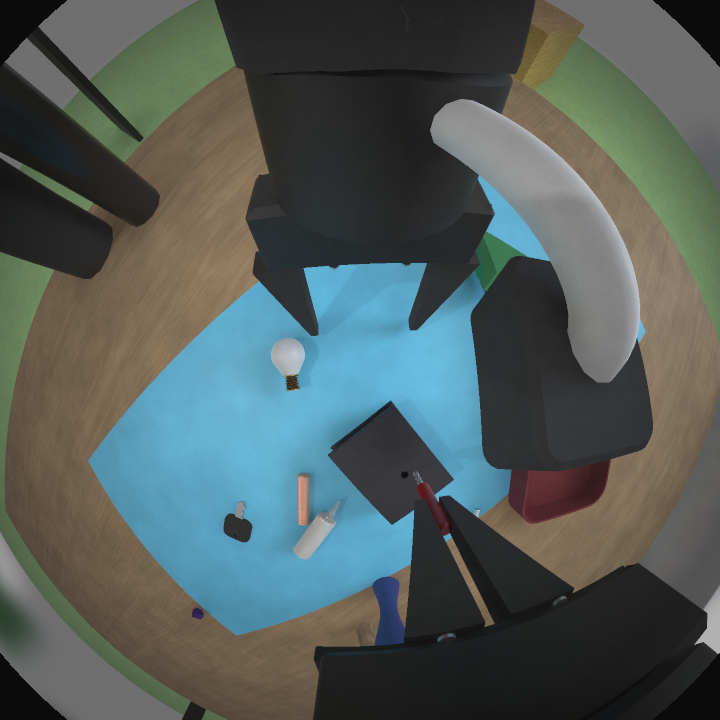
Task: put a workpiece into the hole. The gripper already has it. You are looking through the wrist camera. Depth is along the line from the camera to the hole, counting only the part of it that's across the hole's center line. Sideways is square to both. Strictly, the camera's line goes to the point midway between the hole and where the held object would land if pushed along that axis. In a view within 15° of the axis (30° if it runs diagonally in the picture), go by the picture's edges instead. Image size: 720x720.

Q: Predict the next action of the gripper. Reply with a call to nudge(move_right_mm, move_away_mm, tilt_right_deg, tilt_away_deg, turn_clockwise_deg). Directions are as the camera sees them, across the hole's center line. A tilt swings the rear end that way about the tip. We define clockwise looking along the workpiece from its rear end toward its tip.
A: nudge(-7.9, 3.4, 0, 0, 0)

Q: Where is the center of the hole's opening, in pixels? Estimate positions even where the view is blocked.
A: (404, 474)

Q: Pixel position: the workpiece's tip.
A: (414, 471)

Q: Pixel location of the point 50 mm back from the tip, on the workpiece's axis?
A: (430, 501)

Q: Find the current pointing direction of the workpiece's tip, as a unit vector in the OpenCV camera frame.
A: [0.00, 0.01, 1.00]

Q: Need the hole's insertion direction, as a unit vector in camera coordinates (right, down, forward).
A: [0.00, 0.01, 1.00]

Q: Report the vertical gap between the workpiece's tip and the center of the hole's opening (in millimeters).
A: 9 mm

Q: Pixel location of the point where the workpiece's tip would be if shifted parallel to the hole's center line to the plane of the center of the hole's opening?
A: (412, 466)

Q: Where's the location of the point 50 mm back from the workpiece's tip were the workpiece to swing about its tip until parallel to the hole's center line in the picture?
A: (429, 501)

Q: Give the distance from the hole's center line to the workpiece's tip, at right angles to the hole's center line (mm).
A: 9 mm

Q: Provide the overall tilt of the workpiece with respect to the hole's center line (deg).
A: 0.0°
